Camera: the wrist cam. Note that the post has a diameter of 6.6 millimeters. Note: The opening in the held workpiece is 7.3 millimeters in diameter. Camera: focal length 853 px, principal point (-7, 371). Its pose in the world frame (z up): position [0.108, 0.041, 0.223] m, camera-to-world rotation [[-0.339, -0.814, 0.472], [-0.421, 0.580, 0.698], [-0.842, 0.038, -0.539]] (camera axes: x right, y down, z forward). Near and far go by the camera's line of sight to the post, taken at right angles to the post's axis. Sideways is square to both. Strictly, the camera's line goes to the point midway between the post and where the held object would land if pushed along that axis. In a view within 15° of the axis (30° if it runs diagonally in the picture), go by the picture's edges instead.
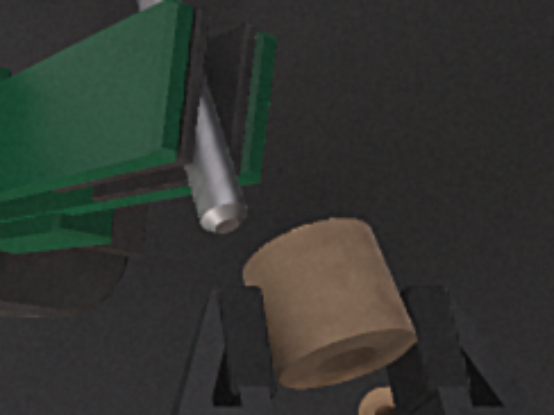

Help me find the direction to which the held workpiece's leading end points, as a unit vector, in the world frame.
[0.98, -0.17, -0.09]
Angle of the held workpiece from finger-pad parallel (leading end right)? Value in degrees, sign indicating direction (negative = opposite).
-10.8
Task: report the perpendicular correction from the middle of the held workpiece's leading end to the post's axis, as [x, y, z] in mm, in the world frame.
[1.8, 8.3, 2.7]
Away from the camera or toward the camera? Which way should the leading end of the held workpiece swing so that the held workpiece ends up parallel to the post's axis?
away
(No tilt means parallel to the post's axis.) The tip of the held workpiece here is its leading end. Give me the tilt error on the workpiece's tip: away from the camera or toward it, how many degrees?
Toward the camera, 3.4°
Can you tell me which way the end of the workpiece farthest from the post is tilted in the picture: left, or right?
Right
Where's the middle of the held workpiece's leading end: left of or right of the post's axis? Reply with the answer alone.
right
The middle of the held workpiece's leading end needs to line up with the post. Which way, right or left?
left
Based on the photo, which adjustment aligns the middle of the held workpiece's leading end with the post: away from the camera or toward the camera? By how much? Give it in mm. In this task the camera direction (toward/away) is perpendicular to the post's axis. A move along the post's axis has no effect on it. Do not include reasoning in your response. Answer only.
away, 2.9 mm
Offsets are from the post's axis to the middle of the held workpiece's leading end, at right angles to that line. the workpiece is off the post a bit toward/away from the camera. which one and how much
toward, 2.9 mm
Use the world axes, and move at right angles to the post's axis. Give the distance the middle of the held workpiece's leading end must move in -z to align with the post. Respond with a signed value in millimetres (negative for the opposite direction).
-2.7
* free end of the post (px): (227, 226)
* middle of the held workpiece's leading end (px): (305, 253)
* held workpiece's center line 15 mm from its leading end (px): (345, 356)
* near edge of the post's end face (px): (224, 220)
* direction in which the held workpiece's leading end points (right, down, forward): [-0.19, -0.90, 0.39]
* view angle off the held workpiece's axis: 65.4°
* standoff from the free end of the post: 9.6 mm
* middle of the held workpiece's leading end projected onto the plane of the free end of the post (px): (284, 194)
